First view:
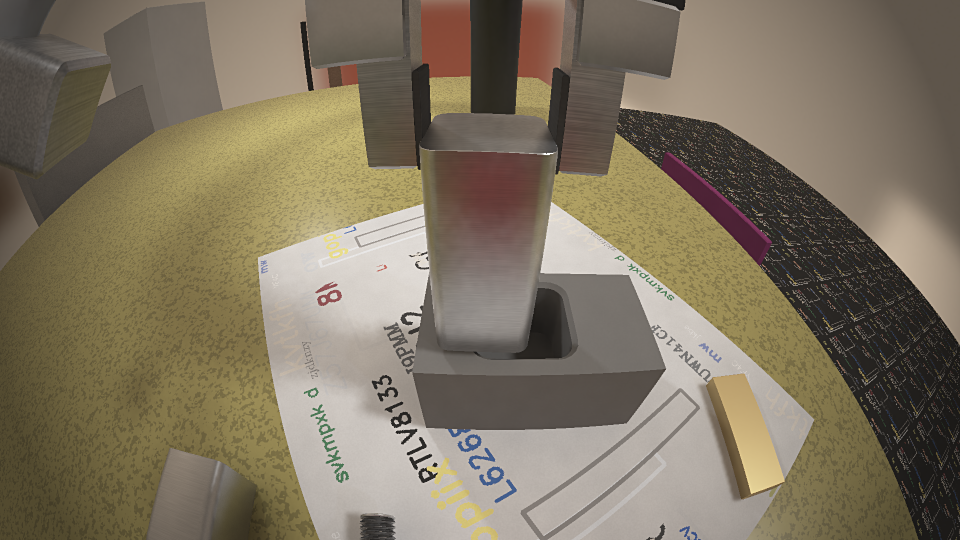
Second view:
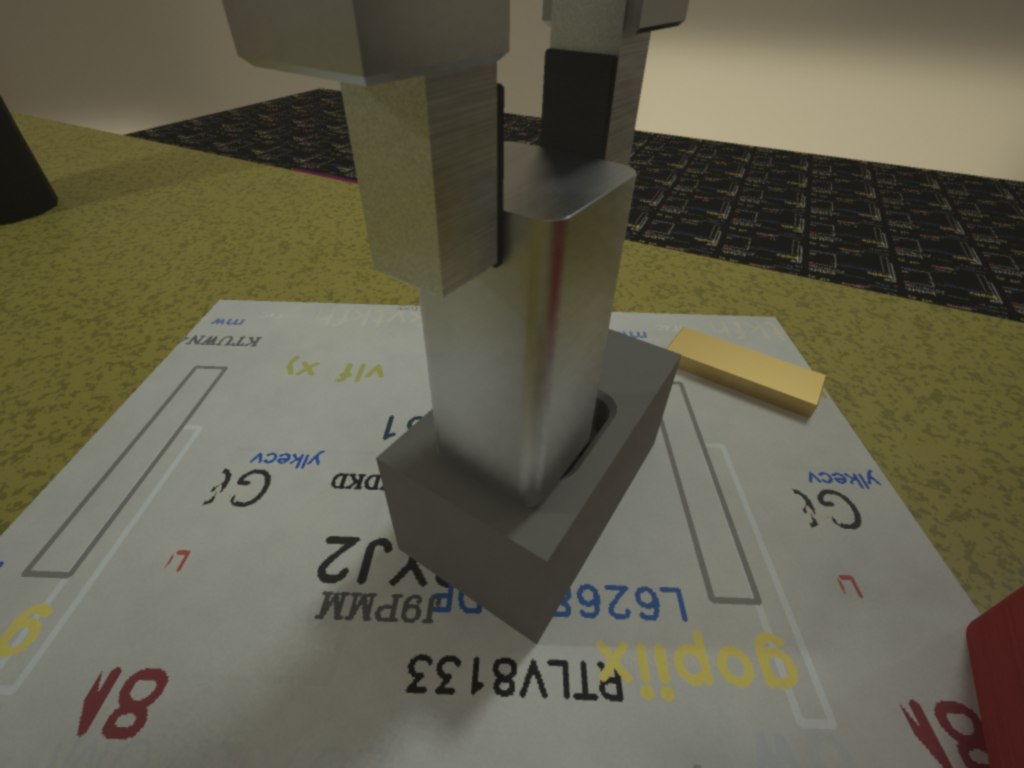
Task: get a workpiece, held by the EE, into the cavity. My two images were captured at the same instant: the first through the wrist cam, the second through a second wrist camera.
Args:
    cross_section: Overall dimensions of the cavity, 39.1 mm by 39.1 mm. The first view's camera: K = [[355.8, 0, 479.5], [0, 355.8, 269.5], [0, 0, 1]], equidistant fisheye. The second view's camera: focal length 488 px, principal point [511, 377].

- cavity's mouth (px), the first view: [521, 317]
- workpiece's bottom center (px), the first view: [483, 317]
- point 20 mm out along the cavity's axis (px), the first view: [527, 280]
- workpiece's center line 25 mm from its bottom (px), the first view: [484, 269]
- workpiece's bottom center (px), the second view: [514, 442]
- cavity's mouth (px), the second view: [535, 412]
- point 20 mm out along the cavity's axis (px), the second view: [538, 362]
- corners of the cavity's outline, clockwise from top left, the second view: [446, 424], [516, 359], [618, 401], [559, 483]
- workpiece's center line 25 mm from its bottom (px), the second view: [517, 376]
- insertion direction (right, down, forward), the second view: [-0.02, 0.76, 0.65]
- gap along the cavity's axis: 0.23 cm
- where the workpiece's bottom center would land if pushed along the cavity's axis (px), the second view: [514, 448]
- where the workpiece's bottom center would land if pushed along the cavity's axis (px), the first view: [482, 321]
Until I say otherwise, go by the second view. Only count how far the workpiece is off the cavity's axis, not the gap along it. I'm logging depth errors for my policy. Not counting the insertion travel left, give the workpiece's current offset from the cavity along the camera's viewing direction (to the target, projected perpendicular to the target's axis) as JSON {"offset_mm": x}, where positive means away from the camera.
{"offset_mm": -15.1}
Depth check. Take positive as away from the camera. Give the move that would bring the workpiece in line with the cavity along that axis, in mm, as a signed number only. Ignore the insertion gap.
+15.1
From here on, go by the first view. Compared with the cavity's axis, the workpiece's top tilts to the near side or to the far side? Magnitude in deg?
0°
